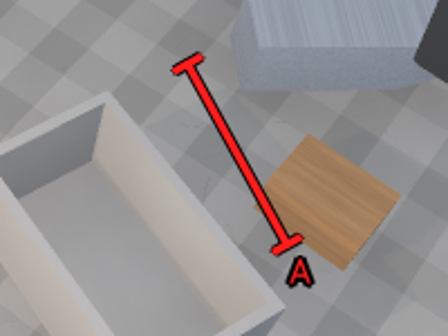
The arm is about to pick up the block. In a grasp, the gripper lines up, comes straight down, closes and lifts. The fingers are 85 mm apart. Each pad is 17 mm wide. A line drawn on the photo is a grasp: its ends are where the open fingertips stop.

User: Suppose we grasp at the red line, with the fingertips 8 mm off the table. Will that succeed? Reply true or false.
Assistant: false
